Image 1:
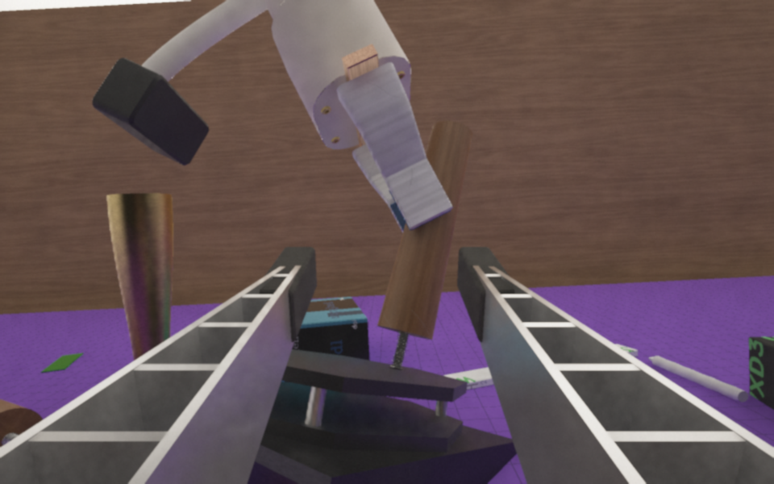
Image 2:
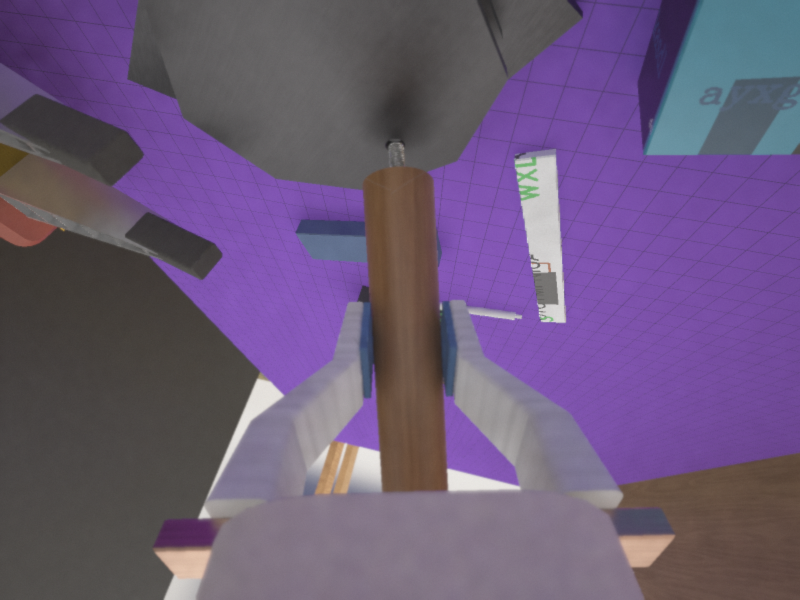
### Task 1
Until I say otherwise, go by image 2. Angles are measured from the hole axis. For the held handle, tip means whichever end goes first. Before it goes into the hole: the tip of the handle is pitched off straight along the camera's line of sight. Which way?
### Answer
Toward the lens
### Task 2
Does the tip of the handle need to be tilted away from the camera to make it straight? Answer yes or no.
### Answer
yes
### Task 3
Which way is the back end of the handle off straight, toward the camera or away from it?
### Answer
Away from the camera, by 5.4°.
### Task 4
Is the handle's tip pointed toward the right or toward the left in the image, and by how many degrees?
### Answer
Toward the left, 1.9°
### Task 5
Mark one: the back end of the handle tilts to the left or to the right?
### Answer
right
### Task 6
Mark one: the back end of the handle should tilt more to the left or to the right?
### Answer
left
